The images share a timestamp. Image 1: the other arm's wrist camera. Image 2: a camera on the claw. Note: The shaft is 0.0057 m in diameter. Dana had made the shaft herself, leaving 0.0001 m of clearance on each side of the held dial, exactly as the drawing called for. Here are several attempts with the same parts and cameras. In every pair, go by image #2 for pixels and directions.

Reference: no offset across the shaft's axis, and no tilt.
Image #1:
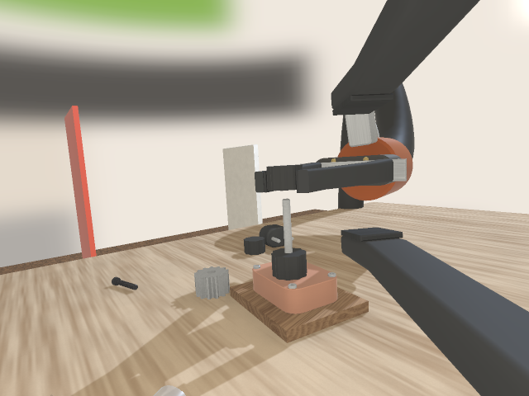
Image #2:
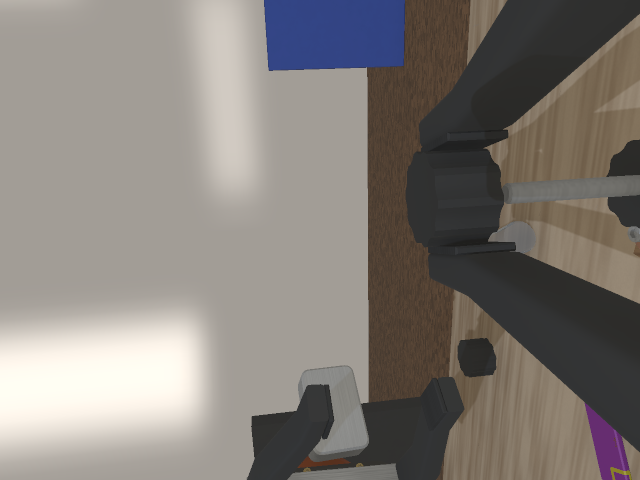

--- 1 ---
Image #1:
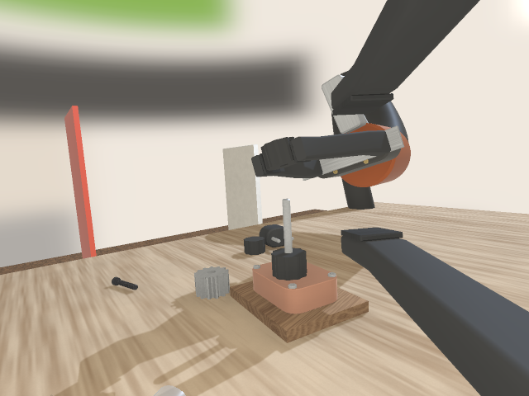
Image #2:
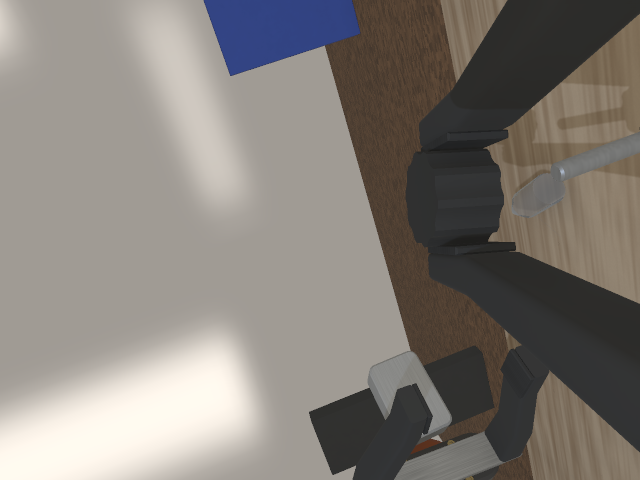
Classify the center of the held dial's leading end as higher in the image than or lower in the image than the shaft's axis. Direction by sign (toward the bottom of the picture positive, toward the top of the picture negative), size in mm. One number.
-2

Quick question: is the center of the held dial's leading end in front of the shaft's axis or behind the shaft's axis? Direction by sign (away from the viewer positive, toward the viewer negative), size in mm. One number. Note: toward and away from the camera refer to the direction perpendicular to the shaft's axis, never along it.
-2

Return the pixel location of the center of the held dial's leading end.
(479, 195)

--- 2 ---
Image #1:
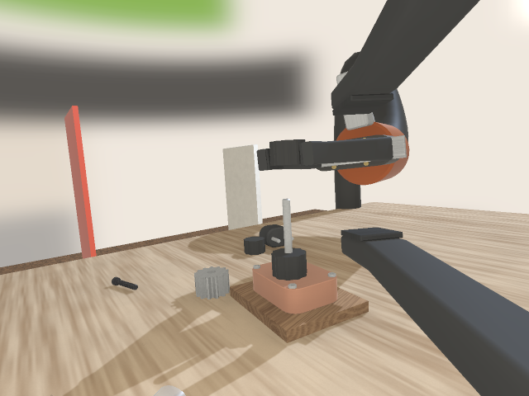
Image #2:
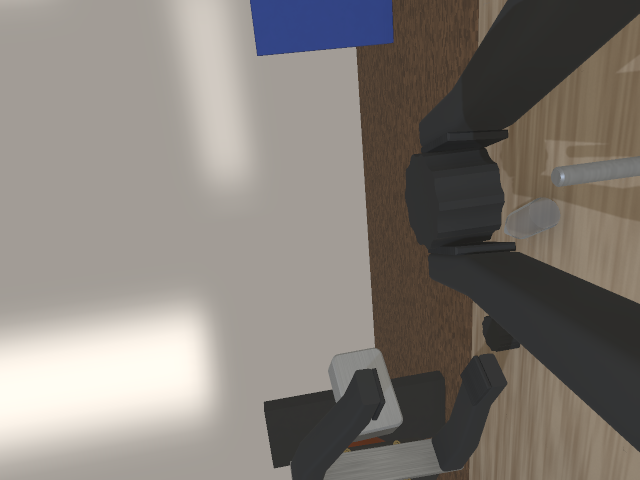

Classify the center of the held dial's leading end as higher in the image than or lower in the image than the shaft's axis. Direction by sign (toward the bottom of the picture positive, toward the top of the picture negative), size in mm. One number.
+2

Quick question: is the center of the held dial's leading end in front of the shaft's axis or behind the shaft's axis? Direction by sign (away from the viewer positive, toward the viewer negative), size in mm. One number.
-3

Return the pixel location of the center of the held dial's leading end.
(479, 193)

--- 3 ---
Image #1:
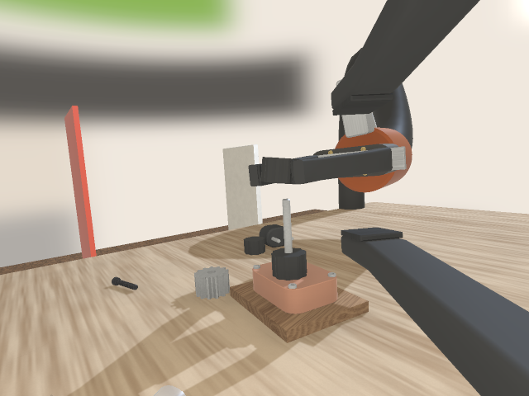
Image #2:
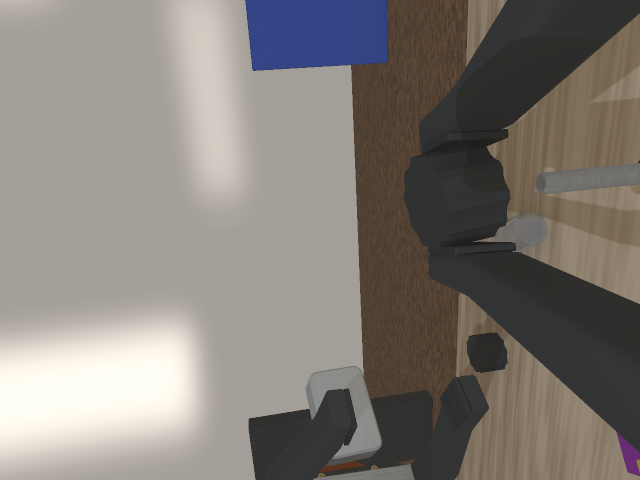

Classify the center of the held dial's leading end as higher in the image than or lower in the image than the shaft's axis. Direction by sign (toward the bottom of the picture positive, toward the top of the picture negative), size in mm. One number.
0

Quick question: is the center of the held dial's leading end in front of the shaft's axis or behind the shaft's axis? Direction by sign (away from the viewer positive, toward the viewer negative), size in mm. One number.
+8

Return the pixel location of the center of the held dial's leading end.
(480, 191)
